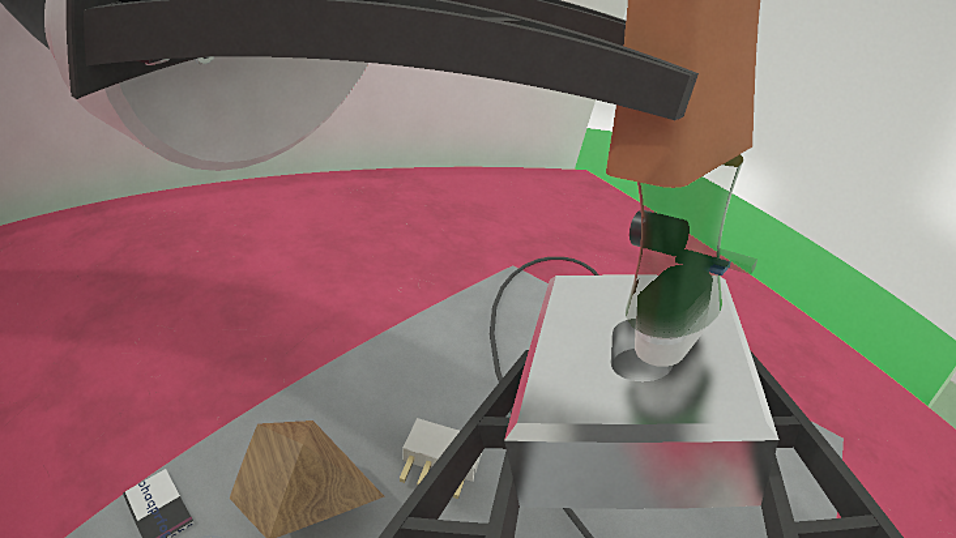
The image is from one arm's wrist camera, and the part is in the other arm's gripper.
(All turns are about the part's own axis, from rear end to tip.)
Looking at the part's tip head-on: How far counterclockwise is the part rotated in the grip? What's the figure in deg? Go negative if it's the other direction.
8

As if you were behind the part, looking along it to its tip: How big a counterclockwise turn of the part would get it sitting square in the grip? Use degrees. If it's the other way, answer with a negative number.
8

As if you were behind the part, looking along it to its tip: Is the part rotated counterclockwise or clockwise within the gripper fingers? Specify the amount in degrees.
Clockwise, 8 degrees

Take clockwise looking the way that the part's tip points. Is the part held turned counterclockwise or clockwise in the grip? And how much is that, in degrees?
Clockwise, 8 degrees
